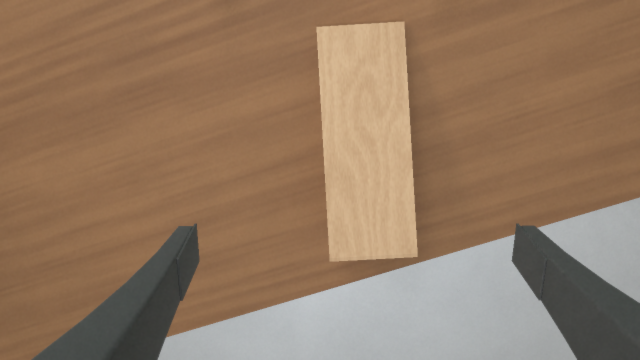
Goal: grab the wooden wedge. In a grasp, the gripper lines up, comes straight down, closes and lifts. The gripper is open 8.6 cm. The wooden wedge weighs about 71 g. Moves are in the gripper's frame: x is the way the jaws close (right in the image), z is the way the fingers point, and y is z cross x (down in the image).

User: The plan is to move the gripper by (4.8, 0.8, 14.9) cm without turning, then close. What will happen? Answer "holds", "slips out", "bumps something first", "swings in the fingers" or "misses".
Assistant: bumps something first
